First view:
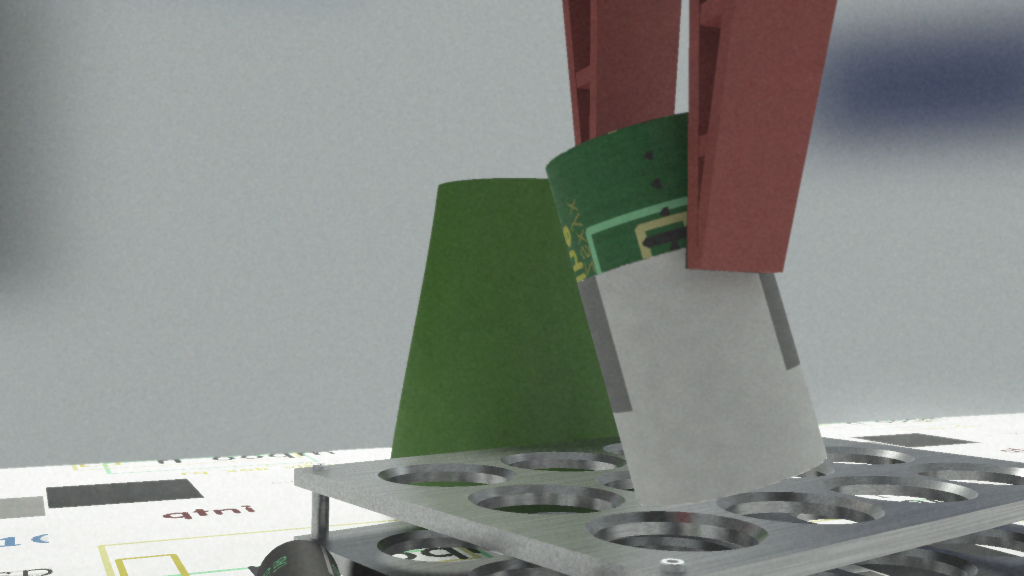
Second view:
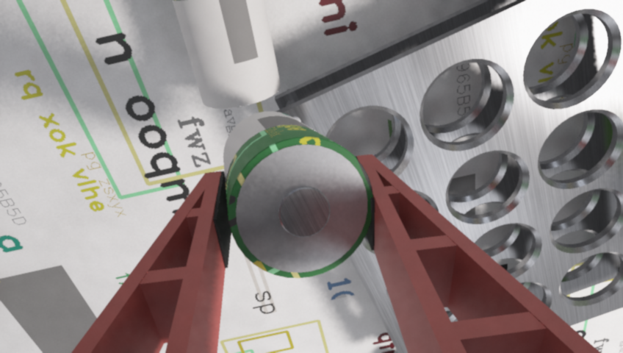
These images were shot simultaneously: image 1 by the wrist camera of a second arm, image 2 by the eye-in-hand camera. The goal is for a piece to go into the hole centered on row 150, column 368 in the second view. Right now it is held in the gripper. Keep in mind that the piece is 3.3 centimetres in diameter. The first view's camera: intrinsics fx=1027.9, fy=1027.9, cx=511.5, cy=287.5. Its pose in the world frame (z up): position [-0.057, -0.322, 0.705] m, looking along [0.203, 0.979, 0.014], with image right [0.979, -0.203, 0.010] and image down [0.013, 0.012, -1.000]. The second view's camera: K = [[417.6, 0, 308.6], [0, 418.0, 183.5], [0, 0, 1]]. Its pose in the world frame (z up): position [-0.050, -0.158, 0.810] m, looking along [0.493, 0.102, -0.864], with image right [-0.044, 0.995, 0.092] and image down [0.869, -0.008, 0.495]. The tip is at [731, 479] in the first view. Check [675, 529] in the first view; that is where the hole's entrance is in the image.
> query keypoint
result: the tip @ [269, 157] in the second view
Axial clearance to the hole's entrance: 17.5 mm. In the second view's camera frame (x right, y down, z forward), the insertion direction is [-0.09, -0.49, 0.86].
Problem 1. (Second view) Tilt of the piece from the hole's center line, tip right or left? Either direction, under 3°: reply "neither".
left
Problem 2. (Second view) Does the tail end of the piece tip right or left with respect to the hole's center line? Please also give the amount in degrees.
right, 11°
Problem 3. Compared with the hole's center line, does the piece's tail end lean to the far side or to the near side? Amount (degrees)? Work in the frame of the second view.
near side, 12°
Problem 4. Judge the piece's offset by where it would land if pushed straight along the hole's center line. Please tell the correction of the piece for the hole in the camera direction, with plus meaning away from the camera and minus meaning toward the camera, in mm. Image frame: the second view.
+17.2 mm
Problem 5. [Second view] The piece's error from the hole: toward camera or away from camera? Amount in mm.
Toward camera, 17.2 mm.
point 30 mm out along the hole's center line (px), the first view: [676, 387]
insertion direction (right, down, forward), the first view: [-0.01, 1.00, -0.01]
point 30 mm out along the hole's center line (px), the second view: [386, 186]
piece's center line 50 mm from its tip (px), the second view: [295, 197]
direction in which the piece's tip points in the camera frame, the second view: [-0.21, -0.25, 0.94]
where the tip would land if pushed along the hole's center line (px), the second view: [269, 138]
